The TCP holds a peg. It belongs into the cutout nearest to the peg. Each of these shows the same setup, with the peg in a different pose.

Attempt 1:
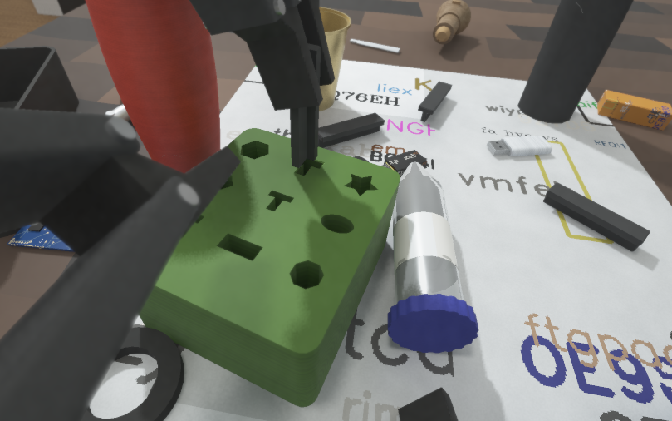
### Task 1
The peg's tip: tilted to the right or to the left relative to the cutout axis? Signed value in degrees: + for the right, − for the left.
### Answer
0
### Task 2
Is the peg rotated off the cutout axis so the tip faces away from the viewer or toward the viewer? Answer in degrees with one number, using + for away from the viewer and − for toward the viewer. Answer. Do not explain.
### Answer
0
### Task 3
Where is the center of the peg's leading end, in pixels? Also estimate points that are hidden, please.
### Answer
(300, 160)

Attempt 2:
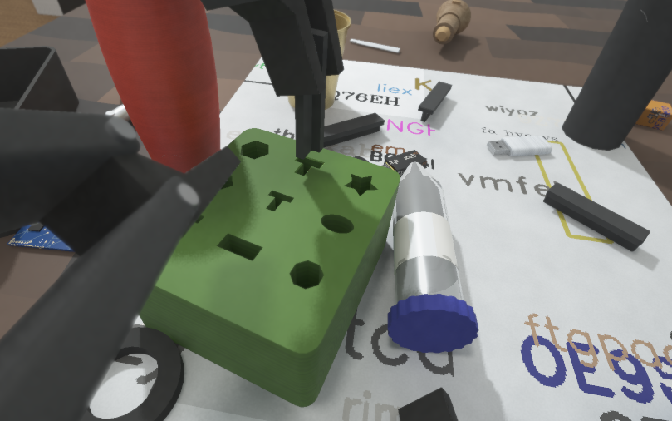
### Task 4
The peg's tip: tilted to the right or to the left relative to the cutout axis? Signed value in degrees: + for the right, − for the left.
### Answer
0
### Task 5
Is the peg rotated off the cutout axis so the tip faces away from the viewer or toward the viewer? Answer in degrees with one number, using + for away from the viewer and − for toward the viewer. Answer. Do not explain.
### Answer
0
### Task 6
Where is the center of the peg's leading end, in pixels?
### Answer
(305, 152)

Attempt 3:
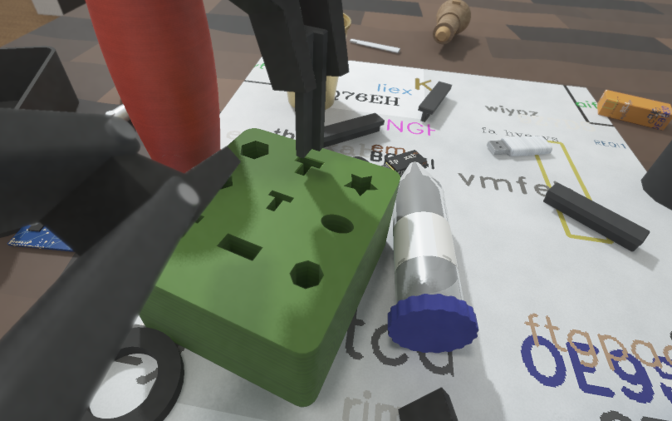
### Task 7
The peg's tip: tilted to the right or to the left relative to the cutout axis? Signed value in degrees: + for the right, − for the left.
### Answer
0
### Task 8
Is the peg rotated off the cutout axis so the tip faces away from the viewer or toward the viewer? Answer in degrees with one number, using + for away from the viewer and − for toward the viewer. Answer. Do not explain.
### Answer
0
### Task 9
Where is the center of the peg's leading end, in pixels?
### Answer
(306, 151)

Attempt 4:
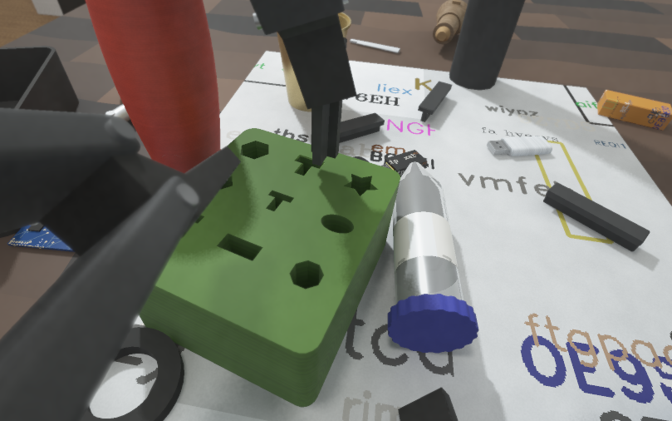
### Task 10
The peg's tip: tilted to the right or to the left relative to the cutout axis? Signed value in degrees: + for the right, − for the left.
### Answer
0
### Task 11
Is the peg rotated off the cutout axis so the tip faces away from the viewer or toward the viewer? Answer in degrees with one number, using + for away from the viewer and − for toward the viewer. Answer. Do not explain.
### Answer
0
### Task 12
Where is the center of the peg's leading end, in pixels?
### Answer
(321, 158)

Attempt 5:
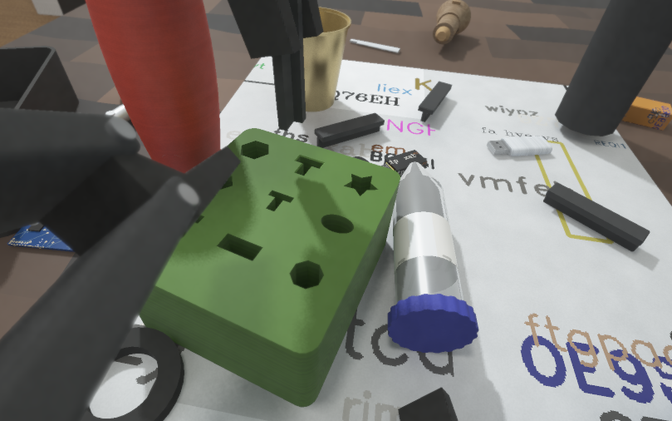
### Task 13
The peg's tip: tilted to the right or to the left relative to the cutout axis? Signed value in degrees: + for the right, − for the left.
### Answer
+2
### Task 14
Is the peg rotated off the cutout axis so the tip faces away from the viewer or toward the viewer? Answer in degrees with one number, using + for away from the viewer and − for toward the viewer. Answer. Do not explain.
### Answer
-1
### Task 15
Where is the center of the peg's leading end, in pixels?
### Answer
(288, 124)

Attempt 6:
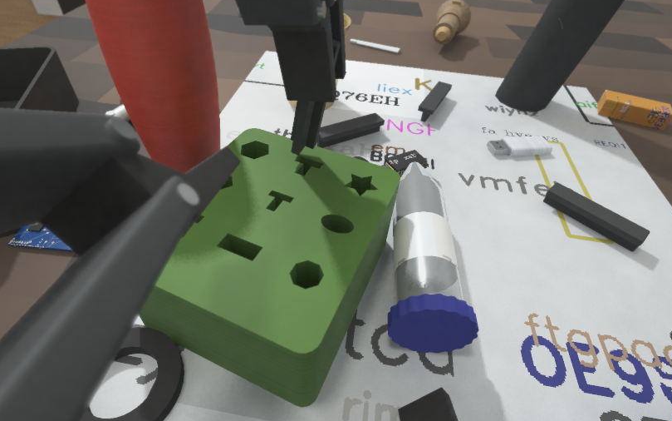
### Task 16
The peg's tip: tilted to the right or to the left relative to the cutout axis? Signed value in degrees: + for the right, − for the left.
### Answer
-9
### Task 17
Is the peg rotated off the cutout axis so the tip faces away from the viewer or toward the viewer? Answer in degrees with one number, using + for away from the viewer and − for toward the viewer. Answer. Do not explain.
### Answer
+6
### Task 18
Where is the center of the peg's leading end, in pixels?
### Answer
(299, 147)

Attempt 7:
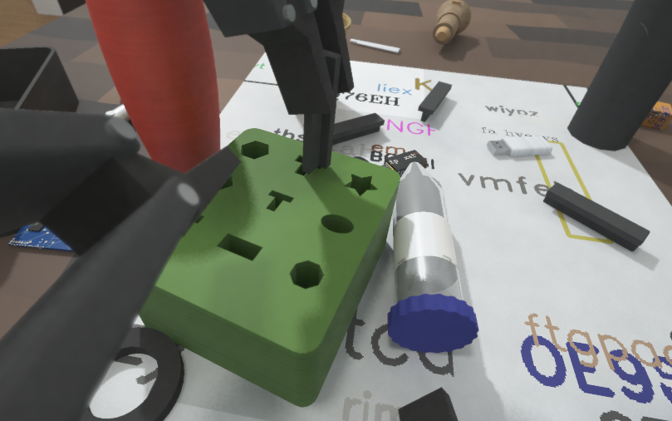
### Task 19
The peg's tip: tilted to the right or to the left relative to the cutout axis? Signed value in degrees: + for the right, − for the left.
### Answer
-2
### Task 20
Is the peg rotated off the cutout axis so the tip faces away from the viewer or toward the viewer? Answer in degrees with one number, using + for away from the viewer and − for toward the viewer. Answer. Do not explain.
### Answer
-1
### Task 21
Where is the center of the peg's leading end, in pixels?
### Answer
(312, 167)

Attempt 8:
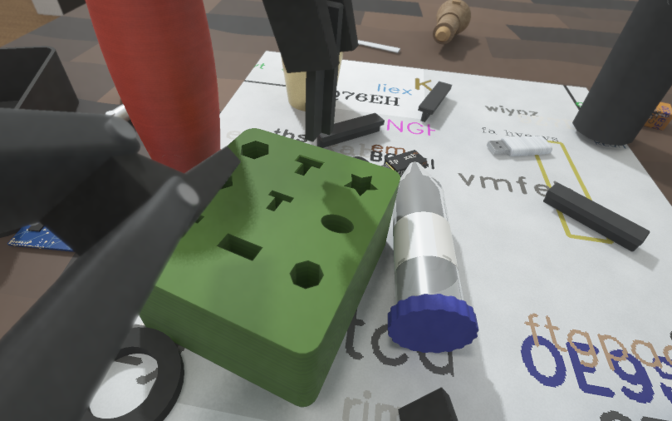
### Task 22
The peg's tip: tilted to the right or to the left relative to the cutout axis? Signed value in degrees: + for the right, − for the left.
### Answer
-1
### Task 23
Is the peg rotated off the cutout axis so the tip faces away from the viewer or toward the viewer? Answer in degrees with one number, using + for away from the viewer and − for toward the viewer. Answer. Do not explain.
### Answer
+1
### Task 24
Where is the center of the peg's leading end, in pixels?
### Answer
(315, 134)
